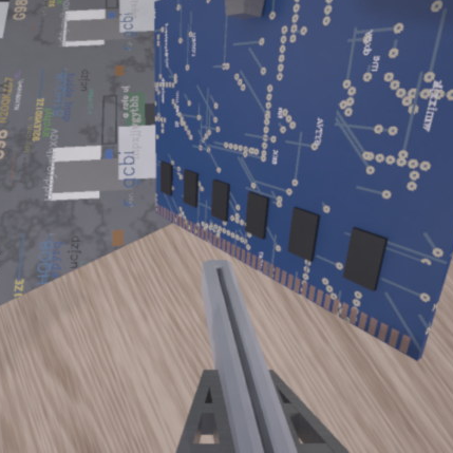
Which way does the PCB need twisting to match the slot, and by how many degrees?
Clockwise, 33°
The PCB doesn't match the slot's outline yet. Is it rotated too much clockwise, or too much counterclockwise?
It's rotated too much counterclockwise.
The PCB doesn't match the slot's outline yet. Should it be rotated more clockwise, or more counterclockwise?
It should be rotated more clockwise.
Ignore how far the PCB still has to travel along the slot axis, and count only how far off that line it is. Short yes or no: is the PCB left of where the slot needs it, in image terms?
Yes
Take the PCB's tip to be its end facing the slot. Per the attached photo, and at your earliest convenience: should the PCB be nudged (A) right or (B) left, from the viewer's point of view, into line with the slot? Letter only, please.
A
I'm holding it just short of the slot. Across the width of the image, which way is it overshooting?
To the left.
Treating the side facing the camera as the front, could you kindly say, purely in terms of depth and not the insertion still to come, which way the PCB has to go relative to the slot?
Toward the front
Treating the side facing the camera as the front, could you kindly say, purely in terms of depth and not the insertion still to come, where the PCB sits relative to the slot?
Behind it
